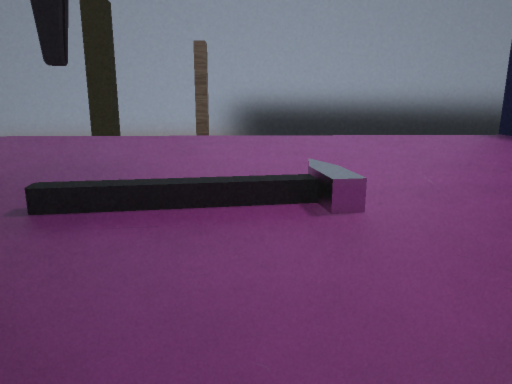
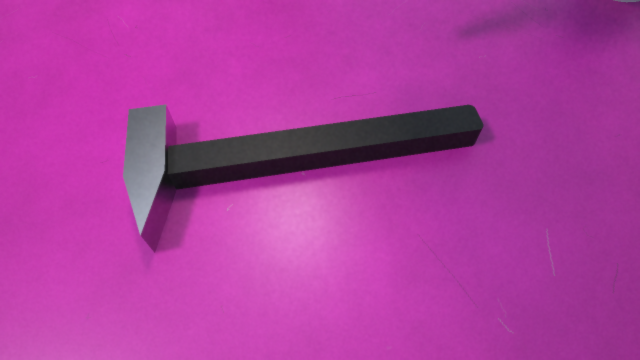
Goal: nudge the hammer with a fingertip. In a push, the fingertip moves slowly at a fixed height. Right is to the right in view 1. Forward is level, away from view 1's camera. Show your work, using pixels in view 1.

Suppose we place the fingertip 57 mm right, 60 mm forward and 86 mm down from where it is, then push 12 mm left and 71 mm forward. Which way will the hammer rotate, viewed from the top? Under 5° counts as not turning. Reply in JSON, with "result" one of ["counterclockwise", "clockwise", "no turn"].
Center of mass: (311, 185)
Path: (198, 206) to (195, 184)
Looking along the push, its line passes 90 mm left of the center of mass.
Pushing on the left turns it clockwise.
Answer: {"result": "clockwise"}
